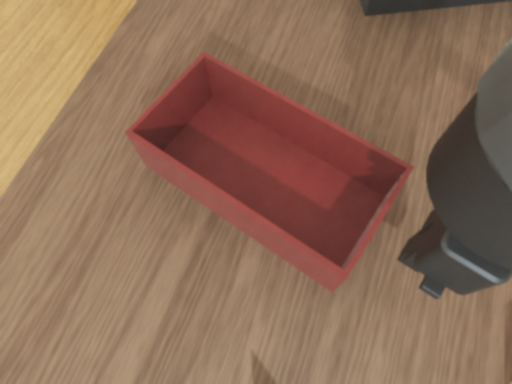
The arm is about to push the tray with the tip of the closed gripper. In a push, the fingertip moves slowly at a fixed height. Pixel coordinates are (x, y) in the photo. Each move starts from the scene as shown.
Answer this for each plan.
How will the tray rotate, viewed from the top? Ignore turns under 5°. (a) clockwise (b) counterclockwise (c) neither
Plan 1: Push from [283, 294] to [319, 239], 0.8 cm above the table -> b
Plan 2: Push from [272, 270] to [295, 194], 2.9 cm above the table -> b
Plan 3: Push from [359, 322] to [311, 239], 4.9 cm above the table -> b
